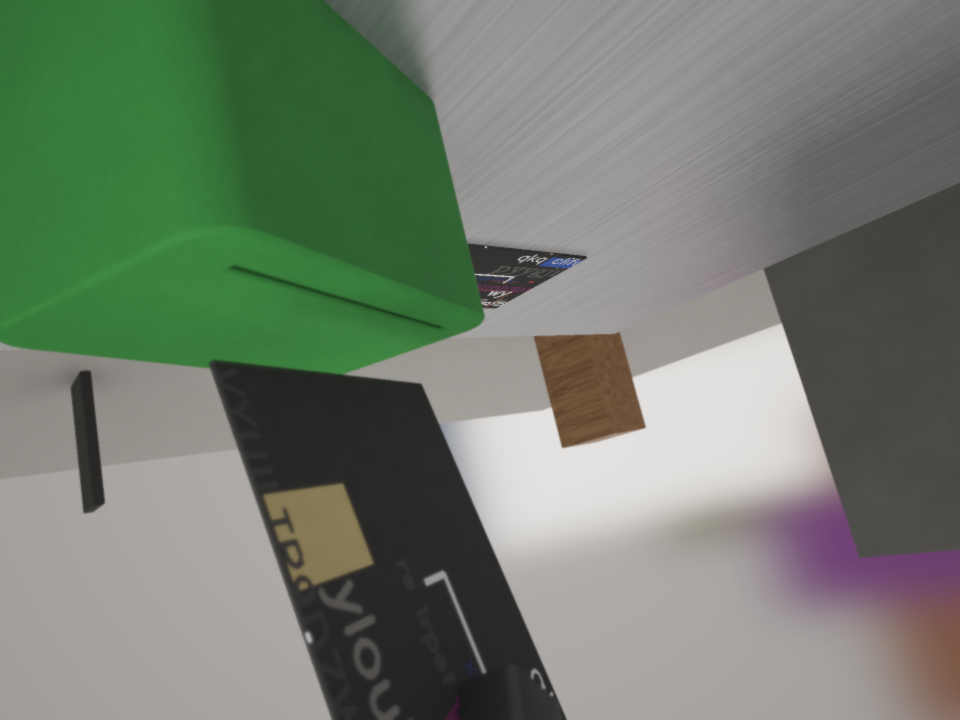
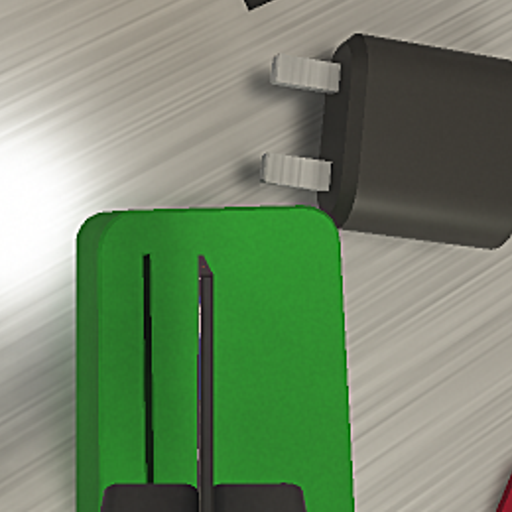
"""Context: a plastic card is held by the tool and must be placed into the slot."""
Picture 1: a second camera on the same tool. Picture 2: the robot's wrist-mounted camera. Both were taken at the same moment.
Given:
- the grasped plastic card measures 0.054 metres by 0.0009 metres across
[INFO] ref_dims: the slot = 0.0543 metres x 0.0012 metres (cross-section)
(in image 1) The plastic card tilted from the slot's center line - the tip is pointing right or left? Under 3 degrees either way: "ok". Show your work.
Tip at x=339, y=374
30 mm back along its center line: x=411, y=555
If it were straight, that would be at x=375, y=568
The difference has a component of 37.8 px right
At about 6.89 px/mm, that's 37.8 / 6.89 = 5.5 mm
Its tail end leans asin(5.5 / 30) = 11° that way, so its tip points left
Final answer: left
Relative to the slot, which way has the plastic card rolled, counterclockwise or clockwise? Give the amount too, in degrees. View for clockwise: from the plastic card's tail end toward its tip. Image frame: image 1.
clockwise, 2 degrees
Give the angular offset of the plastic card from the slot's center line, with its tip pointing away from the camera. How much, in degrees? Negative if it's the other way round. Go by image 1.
+5
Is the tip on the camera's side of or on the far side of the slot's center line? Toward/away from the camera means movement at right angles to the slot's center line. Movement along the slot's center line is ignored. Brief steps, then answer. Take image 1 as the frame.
Image 1: tip at x=339, y=374, slot at x=361, y=306
Image 2: tip at x=200, y=432, slot at x=149, y=424
Let g be the gap along the axis, d the offset away from image 1's camera, and s the offset to the right in image 1
s ≈ -5.3 mm
In image 1 it looks 10.0 mm out along the axis: 0.95 g + 0.31 d + 0.01 s = 10.0
In image 2 it looks 5.3 mm across the axis (right is positive): 0.94 d - 0.35 s = 5.3
Solving: g = 9.4 mm, d = 3.7 mm
Final answer: far side
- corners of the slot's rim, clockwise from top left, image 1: x=233, y=272, x=240, y=268, x=443, y=327, x=437, y=329
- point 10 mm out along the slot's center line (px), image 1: x=373, y=367
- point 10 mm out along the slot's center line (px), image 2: x=159, y=437
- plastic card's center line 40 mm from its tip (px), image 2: x=202, y=502
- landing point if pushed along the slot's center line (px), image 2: x=188, y=420
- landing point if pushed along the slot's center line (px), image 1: x=328, y=319
